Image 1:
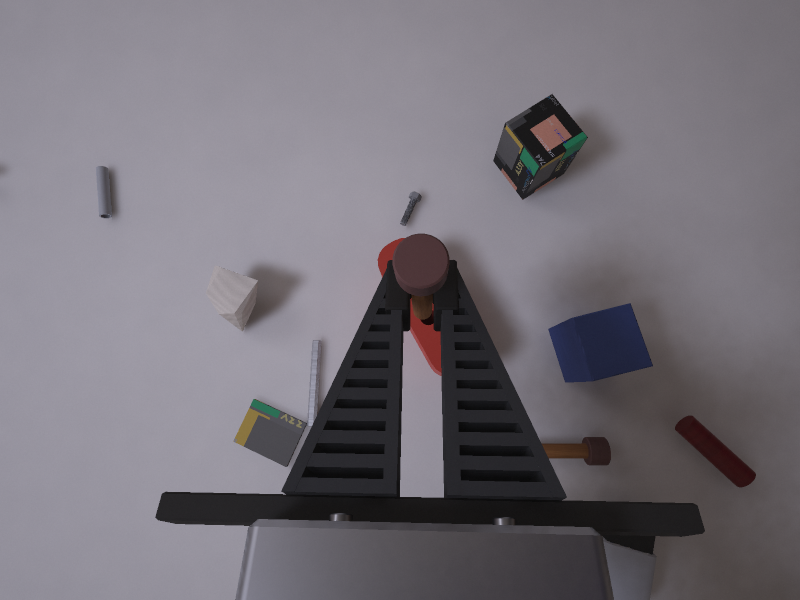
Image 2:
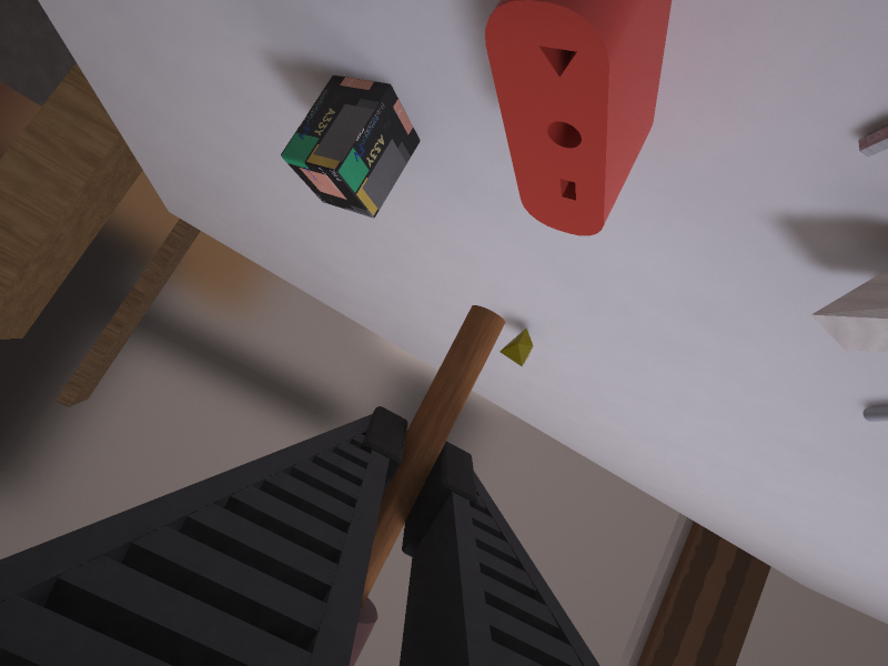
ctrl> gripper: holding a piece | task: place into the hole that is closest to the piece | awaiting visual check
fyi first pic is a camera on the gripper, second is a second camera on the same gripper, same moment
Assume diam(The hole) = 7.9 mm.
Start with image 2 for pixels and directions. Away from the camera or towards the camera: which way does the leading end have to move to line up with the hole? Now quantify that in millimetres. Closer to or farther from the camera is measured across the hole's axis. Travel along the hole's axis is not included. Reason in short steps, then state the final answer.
Leading end at [488, 314], hole at [564, 135]
Gap along the axis ≈ 44.1 mm
Pushed straight in, it lands at [583, 131]
Its miss has a component of 12.2 px towards the camera
Scale that way ≈ 3.1 px/mm
Offset = 12.2 / 3.1 = 3.9 mm
Final answer: 3.9 mm away
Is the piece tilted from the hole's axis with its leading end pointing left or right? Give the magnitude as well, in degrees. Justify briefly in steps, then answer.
Leading end at [488, 314]
30 mm back along its center line: [414, 458]
If it were straight, that would be at [413, 458]
The difference has a component of 1.1 px right
At about 5.58 px/mm, that's 1.1 / 5.58 = 0.2 mm
Its rear end leans asin(0.2 / 30) = 0° that way
Final answer: 0°
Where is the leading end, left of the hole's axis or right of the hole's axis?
Right
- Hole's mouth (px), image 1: [428, 317]
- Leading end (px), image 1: [422, 310]
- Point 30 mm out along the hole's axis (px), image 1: [429, 305]
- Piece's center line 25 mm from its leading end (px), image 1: [422, 296]
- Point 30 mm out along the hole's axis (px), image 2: [502, 251]
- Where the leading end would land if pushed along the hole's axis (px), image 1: [422, 326]
